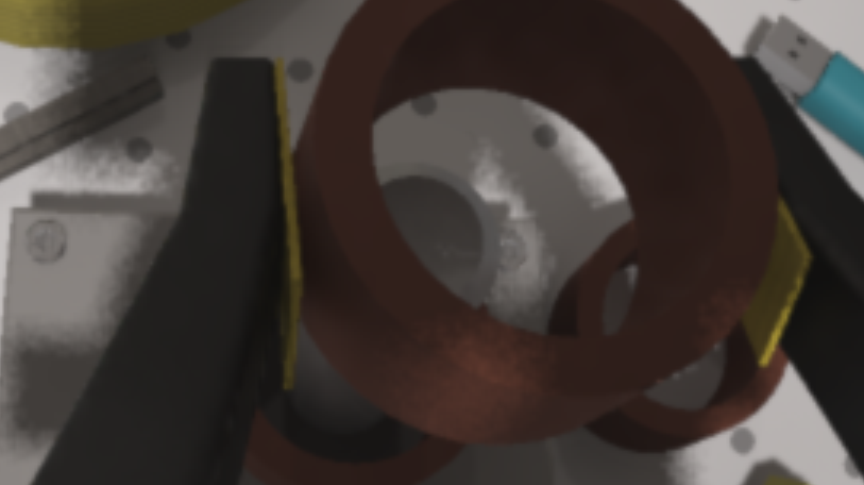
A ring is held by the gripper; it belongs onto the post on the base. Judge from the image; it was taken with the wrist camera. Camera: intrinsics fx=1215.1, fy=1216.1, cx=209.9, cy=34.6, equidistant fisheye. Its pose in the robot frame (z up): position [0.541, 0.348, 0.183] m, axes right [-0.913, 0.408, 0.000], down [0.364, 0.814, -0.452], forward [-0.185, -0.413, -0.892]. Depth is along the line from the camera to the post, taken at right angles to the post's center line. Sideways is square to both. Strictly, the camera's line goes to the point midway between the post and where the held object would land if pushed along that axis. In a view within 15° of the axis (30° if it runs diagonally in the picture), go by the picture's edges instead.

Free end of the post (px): (417, 238)
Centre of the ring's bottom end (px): (488, 235)
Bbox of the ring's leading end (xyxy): [279, 48, 680, 444]
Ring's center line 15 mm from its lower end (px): (549, 163)
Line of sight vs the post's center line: 20°
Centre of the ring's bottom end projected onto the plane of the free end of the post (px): (479, 248)
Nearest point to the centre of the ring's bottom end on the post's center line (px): (424, 225)
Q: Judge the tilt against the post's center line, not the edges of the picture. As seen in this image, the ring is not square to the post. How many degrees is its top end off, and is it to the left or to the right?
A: 3 degrees, to the right
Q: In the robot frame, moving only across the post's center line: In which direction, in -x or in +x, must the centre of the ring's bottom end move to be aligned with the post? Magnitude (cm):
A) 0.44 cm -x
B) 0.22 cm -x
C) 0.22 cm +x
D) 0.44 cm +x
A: D
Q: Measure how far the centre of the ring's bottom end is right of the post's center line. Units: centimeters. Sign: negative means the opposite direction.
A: +0.49
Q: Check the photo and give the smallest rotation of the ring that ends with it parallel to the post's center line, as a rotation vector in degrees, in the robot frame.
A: [0, 5, 0]
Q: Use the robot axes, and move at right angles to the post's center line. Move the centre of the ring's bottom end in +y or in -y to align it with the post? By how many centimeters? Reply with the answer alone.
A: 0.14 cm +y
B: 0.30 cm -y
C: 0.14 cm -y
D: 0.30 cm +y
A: B
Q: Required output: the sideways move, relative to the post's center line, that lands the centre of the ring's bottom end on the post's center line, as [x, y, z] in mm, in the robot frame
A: [4.4, -3.0, 0.0]
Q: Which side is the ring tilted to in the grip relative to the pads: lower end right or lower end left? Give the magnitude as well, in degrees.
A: Left, 5°
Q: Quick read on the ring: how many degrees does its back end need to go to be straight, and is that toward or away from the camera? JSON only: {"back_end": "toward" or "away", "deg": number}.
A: {"back_end": "toward", "deg": 5}
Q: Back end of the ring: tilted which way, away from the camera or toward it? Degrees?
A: Away from the camera, 5°
